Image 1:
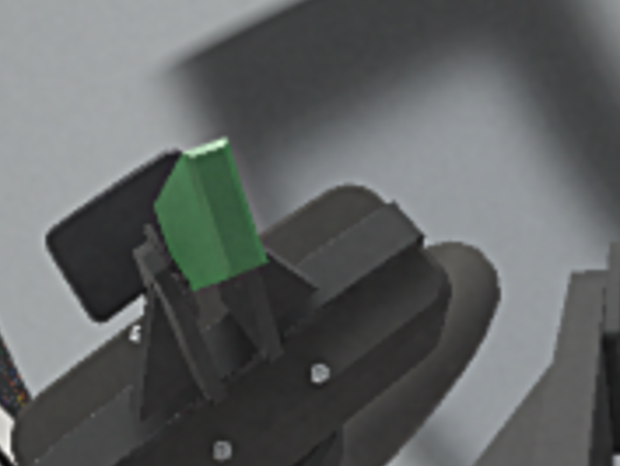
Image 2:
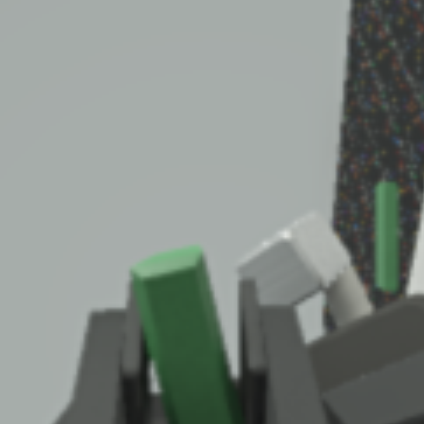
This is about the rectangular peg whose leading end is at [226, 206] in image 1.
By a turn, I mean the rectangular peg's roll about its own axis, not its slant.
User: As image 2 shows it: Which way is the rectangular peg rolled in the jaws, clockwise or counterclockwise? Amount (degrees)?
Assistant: counterclockwise, 12°
